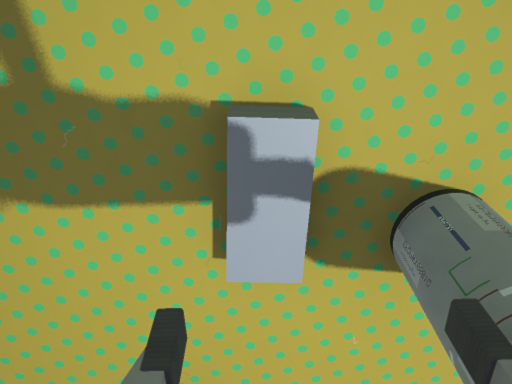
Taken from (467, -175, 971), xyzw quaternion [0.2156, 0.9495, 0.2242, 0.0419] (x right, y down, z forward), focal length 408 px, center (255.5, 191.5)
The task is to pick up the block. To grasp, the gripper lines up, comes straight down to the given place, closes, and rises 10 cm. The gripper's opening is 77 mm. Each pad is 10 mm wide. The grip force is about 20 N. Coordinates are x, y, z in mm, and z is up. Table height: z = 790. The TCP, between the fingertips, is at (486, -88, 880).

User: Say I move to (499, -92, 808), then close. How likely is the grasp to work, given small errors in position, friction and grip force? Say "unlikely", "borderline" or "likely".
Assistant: borderline

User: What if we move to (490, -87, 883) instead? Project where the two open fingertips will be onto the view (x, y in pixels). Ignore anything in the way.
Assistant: (177, 337) and (440, 328)

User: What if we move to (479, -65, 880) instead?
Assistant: (243, 365) and (487, 357)
